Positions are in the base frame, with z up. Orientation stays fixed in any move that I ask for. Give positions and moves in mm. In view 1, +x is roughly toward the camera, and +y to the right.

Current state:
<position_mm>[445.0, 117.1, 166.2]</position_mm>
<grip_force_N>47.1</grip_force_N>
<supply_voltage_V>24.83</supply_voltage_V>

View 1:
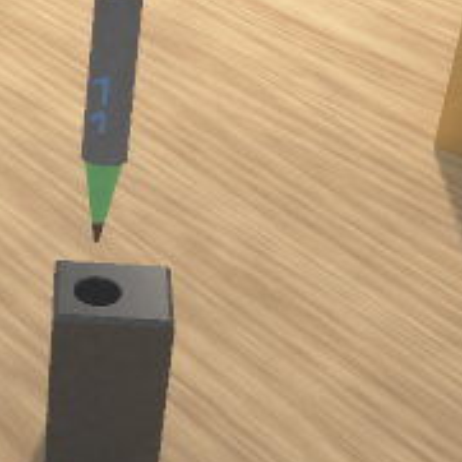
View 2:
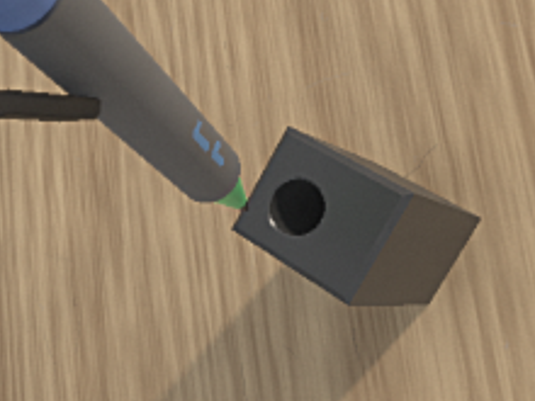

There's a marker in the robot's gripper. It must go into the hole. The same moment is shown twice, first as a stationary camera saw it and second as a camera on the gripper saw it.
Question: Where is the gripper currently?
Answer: [445.0, 117.1, 166.2]

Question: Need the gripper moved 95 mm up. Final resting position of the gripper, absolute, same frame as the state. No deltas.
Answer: [445.0, 117.1, 261.2]
